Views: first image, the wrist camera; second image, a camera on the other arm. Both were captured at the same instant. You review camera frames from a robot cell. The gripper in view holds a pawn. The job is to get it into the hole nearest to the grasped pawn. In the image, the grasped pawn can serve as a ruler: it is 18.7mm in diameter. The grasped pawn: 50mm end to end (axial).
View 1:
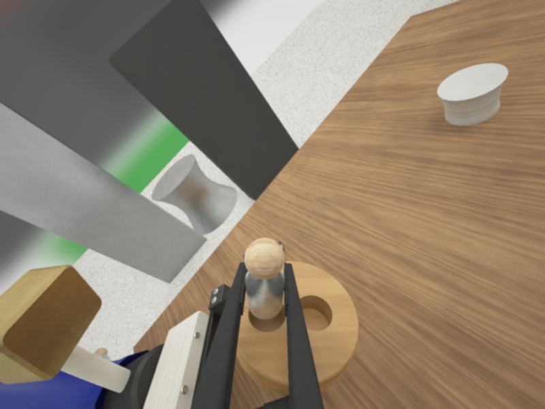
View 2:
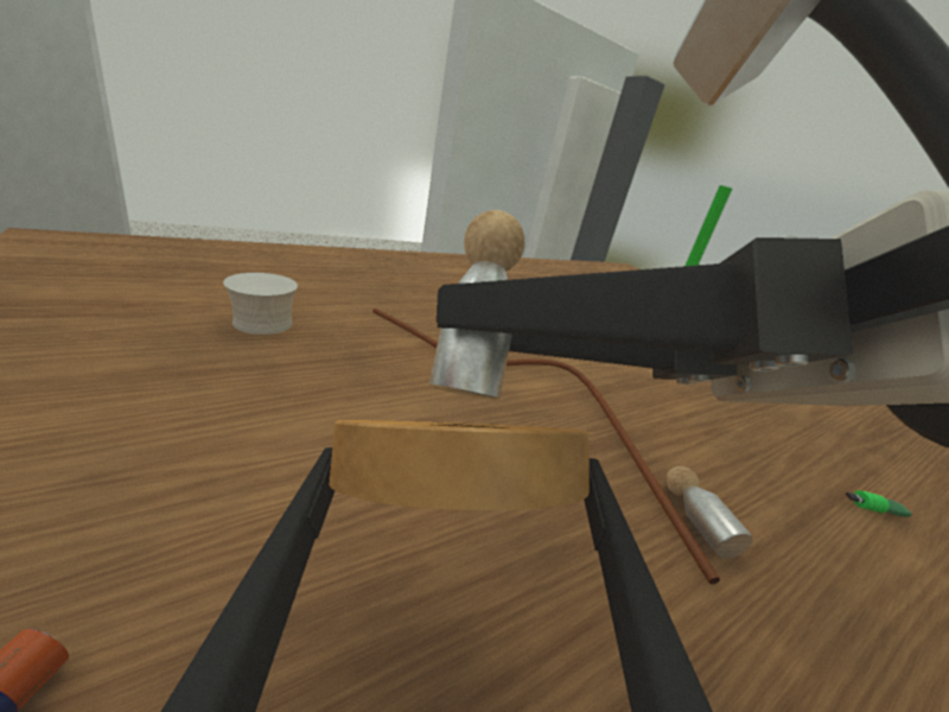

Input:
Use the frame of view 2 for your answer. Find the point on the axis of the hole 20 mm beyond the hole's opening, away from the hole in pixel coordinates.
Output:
(471, 349)
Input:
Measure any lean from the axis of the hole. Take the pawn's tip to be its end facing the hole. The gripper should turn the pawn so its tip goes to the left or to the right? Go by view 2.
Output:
So the tip goes to the right.
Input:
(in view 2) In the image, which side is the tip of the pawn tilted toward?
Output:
Left
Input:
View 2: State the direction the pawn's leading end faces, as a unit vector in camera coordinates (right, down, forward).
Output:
[-0.19, 0.97, -0.14]
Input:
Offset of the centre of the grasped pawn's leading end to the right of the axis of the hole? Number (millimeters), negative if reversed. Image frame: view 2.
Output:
-1
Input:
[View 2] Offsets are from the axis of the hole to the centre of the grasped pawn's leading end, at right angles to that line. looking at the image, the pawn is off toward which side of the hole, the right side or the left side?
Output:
the left side
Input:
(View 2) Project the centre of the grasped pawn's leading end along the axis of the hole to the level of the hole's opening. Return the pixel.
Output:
(462, 426)
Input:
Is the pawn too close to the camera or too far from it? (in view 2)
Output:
Too close
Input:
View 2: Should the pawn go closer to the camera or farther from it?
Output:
Farther
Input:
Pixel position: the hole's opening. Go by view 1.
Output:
(267, 312)
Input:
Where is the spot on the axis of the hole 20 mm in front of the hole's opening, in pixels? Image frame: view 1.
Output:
(267, 291)
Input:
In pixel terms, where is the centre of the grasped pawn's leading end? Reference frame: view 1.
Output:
(265, 301)
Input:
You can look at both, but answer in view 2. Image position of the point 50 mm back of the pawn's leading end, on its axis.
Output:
(499, 215)
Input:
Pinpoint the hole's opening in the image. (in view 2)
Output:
(468, 426)
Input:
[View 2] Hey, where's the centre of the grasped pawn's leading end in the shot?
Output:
(464, 393)
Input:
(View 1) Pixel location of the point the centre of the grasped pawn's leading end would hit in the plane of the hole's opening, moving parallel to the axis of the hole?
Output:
(265, 310)
